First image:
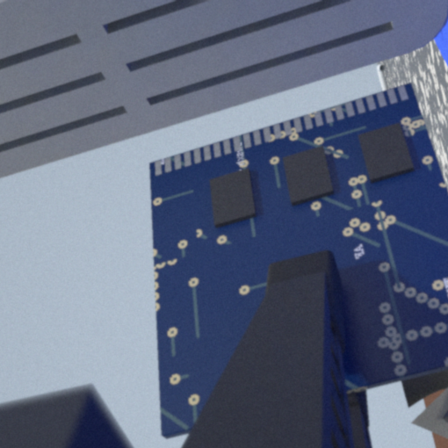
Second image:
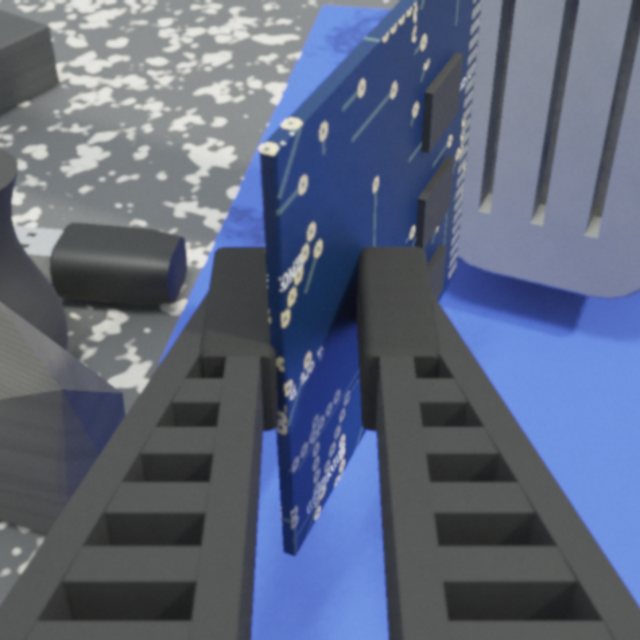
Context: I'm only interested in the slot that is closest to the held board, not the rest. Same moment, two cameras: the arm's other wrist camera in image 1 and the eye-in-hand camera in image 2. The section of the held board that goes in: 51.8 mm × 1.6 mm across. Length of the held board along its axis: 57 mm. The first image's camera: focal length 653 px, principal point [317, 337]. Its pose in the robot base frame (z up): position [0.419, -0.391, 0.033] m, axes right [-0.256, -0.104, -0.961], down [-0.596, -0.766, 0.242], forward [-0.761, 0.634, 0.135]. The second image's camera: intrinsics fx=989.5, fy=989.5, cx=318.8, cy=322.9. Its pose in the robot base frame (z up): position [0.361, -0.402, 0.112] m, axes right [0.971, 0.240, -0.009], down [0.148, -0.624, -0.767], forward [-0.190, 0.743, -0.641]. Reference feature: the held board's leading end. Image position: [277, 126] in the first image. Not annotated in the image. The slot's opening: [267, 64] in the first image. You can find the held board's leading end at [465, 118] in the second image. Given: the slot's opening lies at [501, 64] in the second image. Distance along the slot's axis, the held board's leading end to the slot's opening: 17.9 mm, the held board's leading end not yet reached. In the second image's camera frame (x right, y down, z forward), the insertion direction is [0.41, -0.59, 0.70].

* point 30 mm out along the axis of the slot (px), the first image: [285, 173]
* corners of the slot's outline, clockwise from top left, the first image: [147, 98], [390, 21], [391, 30], [151, 105]
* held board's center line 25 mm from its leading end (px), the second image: [399, 214]
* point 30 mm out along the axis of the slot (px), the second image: [435, 160]
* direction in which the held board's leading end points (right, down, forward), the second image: [0.41, -0.60, 0.69]
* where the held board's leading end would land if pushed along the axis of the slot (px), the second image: [501, 64]
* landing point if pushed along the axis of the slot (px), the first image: [267, 64]
